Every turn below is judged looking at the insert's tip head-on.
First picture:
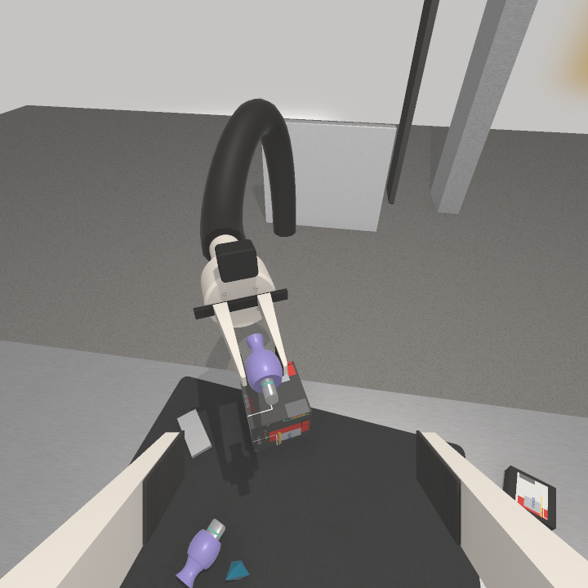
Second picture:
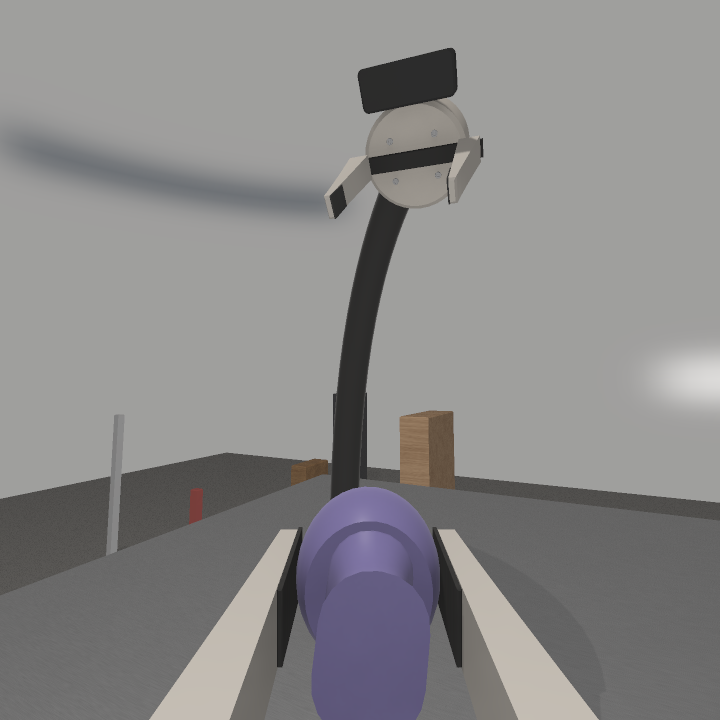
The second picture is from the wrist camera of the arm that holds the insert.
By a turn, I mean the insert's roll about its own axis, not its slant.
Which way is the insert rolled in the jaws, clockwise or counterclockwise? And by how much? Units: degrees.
7° counterclockwise

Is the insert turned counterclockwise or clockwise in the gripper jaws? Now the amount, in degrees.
7° counterclockwise

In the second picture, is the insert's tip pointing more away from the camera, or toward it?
away
